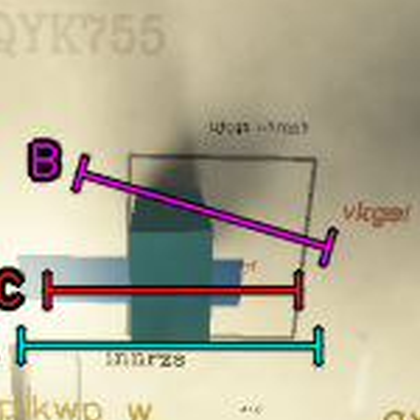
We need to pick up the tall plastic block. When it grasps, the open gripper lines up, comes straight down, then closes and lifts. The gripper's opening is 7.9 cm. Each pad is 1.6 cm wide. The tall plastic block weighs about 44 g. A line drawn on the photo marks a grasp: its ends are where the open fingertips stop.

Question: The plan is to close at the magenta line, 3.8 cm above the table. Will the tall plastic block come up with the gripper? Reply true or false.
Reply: true
